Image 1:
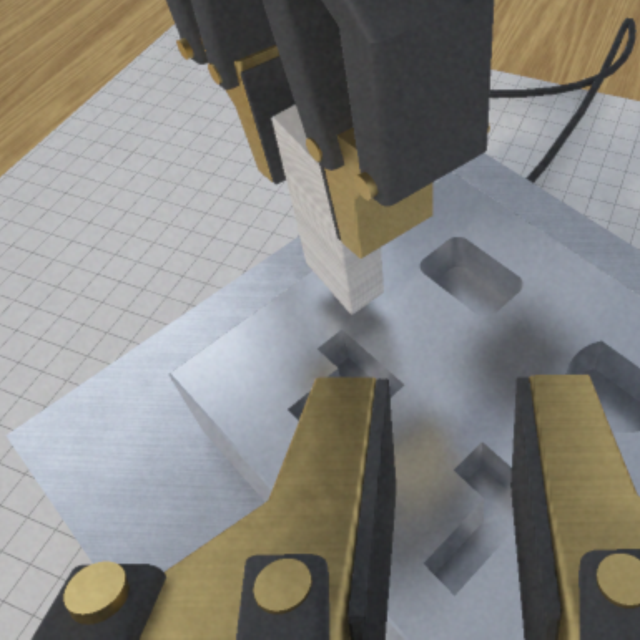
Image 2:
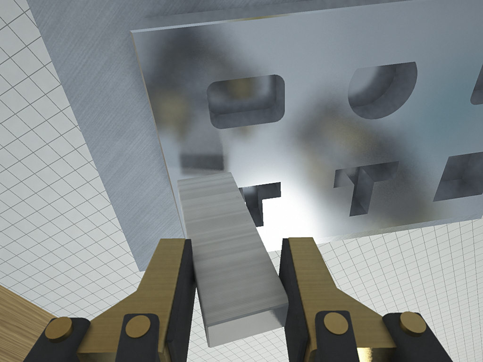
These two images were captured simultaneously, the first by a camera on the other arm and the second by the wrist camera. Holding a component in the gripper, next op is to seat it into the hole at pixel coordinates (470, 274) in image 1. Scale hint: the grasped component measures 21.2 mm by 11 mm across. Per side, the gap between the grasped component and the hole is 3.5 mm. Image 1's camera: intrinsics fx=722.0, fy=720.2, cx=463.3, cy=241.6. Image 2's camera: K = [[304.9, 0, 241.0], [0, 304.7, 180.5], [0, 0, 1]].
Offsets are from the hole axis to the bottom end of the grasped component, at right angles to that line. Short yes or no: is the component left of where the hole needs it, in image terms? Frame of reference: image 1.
Yes
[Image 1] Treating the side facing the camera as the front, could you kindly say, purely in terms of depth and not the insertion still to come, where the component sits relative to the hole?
In front of it
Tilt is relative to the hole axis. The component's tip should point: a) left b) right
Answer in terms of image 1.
b
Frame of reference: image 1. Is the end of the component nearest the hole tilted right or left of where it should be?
left
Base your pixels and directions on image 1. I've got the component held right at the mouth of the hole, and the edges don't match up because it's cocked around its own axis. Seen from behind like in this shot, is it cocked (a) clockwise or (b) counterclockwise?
a
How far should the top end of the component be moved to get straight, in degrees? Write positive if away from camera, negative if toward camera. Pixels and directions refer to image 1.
+9°
